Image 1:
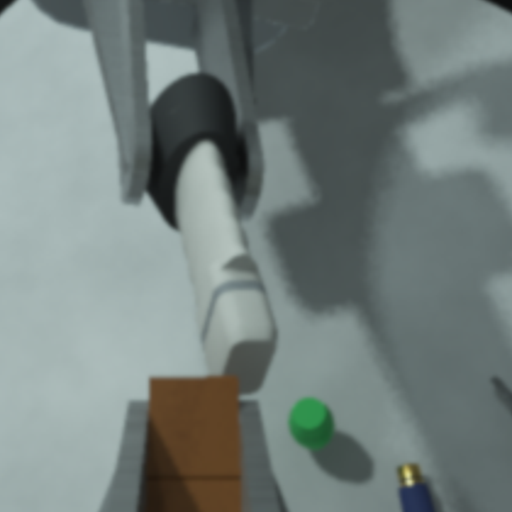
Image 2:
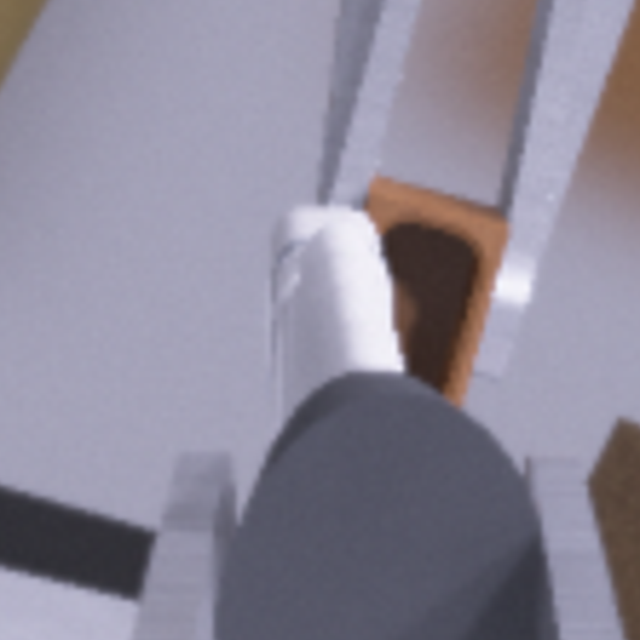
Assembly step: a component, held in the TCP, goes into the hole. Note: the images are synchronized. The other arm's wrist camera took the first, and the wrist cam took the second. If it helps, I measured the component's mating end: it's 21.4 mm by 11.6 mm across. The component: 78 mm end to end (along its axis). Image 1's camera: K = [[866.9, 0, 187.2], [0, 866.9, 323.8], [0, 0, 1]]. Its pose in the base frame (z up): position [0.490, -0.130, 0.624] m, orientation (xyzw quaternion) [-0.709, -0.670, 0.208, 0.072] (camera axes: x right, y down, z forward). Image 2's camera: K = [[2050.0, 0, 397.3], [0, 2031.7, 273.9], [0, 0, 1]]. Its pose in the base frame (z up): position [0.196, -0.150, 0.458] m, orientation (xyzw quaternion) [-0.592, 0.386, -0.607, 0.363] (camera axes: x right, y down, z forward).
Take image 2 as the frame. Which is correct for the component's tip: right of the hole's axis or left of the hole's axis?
Left
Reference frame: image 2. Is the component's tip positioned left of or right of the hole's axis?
Left
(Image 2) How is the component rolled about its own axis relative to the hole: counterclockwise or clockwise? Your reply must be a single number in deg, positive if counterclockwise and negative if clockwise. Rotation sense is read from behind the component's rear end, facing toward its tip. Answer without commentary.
12
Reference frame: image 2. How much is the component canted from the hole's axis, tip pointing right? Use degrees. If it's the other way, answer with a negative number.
-6
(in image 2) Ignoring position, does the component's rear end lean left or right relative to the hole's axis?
Right
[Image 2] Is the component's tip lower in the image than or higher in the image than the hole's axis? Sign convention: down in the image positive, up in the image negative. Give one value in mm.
-4.5
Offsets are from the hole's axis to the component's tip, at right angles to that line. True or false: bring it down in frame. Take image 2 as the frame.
True
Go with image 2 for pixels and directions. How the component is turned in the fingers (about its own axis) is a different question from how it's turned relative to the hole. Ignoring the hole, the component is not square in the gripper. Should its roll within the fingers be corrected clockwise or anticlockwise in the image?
Anticlockwise
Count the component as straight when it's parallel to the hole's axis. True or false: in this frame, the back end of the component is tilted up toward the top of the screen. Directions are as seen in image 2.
False
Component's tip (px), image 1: (246, 368)
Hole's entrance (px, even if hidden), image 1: (193, 402)
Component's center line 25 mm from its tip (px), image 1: (223, 284)
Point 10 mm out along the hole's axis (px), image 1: (193, 358)
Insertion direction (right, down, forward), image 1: [0.00, 0.88, -0.47]
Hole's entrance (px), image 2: (409, 320)
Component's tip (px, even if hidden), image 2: (318, 288)
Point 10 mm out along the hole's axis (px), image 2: (410, 330)
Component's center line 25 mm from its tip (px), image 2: (334, 376)
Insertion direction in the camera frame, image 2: [0.00, -0.09, 1.00]
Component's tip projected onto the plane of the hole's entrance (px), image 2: (321, 282)
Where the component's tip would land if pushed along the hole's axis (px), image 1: (247, 399)
